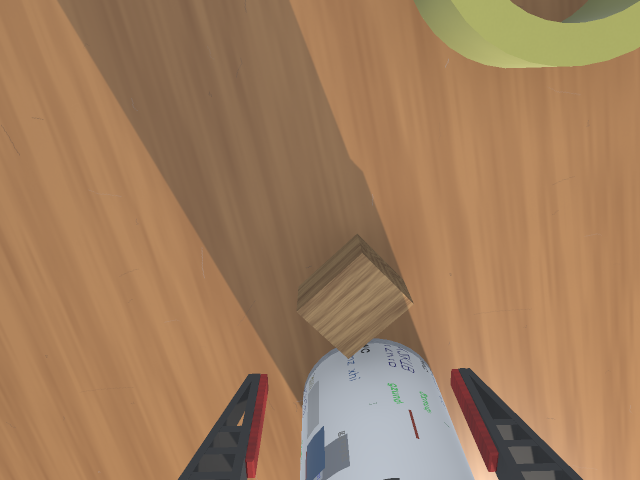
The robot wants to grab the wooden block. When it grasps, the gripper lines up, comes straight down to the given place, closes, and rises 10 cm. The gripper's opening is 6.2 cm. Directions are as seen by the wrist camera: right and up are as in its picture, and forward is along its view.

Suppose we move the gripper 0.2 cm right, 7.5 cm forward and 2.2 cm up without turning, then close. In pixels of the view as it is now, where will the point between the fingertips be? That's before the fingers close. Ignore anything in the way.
(350, 290)

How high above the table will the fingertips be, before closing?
0.8 cm

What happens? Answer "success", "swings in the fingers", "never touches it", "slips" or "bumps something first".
success

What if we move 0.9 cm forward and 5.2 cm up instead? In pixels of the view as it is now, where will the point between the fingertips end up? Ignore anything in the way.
(357, 227)

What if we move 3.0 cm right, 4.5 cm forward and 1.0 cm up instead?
(419, 326)

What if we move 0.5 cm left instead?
(343, 378)

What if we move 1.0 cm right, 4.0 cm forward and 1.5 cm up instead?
(376, 316)

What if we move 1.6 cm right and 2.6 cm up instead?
(405, 301)

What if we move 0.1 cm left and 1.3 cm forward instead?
(353, 368)

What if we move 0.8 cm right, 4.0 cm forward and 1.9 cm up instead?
(371, 305)

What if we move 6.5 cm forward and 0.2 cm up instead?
(348, 336)
